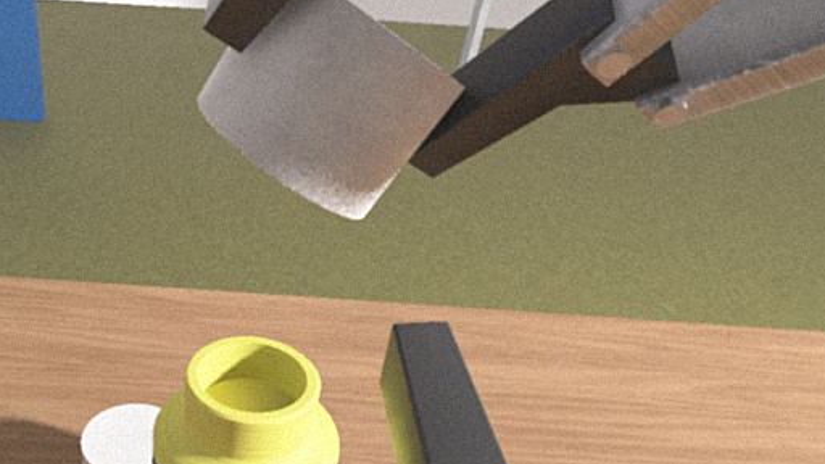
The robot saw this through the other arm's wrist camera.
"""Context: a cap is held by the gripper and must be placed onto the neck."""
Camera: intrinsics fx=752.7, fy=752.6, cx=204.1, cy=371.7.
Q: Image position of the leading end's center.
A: (281, 156)
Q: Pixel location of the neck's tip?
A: (252, 375)
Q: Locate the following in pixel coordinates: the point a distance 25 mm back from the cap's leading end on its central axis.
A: (368, 30)
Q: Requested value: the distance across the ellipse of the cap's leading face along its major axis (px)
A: 204 px
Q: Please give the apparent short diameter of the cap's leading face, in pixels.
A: 41 px
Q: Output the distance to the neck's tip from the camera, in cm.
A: 17.4 cm
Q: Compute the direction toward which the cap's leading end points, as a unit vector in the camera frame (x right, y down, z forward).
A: [-0.54, 0.71, 0.46]
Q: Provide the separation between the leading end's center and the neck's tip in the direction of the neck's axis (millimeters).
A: 53.9 mm
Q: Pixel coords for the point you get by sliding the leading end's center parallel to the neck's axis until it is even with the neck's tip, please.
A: (254, 382)
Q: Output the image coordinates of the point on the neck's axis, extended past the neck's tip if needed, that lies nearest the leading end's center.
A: (279, 151)
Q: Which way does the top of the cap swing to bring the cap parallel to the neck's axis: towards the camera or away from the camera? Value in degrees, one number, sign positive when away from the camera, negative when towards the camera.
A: -10
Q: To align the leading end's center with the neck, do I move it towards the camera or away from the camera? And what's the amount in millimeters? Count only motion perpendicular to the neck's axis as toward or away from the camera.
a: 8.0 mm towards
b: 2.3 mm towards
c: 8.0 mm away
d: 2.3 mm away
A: d
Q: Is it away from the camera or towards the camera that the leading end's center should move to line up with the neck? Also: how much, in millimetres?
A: Away, 2.3 mm
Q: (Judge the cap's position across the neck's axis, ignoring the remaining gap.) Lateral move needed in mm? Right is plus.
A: -0.6 mm
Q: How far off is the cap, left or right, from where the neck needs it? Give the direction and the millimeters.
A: 0.6 mm right
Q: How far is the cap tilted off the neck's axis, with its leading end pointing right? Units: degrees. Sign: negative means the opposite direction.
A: -28
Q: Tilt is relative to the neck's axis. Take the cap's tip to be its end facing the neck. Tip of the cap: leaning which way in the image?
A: Left
